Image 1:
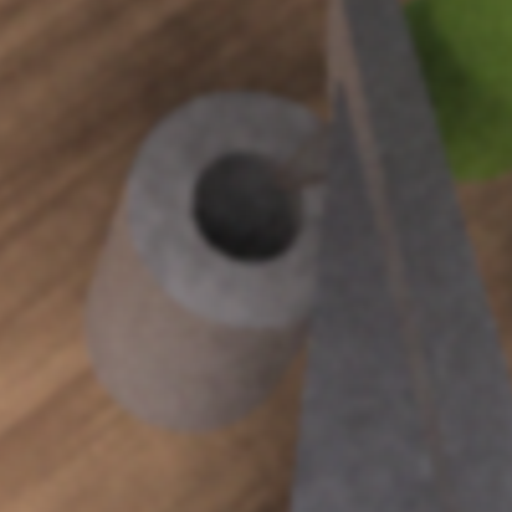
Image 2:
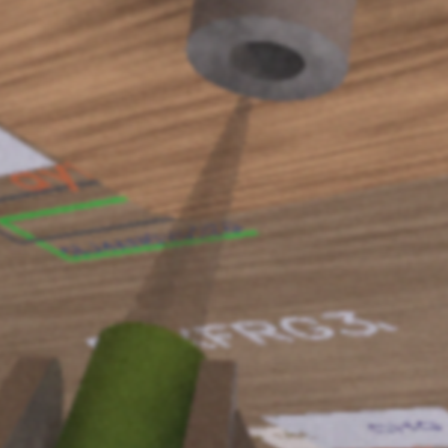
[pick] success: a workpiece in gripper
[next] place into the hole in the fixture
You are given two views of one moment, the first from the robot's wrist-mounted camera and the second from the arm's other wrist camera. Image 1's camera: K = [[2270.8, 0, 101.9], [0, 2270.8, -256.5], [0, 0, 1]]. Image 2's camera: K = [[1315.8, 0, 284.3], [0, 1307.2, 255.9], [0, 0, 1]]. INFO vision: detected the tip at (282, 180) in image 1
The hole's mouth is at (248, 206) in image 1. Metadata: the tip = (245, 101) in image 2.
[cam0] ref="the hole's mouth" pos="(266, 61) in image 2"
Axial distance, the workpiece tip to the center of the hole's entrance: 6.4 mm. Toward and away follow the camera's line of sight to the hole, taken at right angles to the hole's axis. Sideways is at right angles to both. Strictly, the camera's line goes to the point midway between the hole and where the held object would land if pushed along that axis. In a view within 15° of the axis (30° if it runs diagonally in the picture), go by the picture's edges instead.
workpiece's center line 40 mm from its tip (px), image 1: (461, 84)
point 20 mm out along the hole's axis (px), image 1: (286, 132)
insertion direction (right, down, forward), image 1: [-0.10, 0.49, 0.87]
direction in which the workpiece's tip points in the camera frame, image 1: [-0.26, 0.35, 0.90]
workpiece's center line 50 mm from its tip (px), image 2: (128, 427)
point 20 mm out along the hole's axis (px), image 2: (248, 191)
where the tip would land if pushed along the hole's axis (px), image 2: (251, 60)
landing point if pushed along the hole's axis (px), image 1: (270, 203)

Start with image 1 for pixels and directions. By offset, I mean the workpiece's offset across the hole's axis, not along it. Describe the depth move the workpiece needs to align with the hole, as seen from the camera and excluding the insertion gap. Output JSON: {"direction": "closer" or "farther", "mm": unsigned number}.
{"direction": "closer", "mm": 1.3}

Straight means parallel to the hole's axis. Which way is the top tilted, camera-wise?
Toward the camera.

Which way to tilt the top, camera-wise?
Away from the camera.

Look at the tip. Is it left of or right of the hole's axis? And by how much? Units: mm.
right, 1.6 mm

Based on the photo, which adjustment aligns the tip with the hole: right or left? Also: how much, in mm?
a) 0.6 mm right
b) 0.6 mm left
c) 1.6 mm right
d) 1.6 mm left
d

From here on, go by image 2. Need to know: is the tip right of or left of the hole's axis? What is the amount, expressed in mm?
left, 2.0 mm

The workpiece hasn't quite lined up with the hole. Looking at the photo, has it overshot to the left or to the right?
It has overshot to the left.
